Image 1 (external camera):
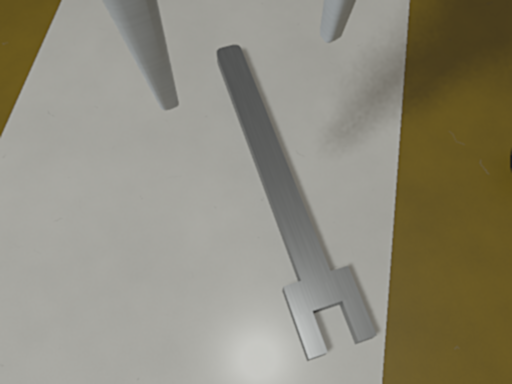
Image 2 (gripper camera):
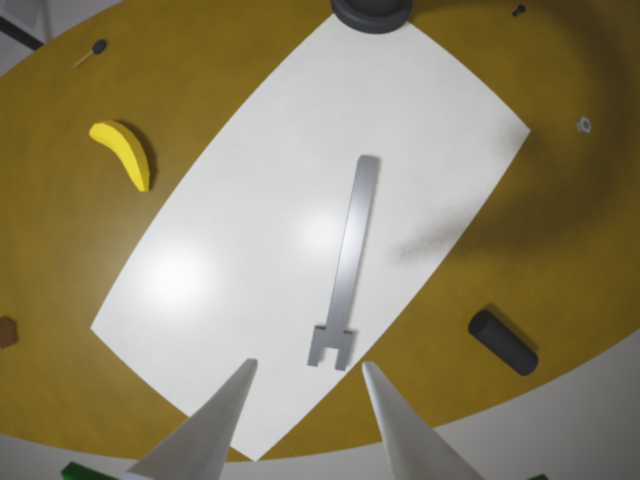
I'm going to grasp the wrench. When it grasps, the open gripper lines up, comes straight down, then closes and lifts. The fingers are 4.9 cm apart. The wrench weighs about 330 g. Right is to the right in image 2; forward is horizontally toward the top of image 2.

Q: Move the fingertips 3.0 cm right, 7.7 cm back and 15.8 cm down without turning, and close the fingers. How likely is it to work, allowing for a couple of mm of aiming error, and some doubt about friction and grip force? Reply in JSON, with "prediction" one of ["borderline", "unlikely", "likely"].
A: {"prediction": "unlikely"}
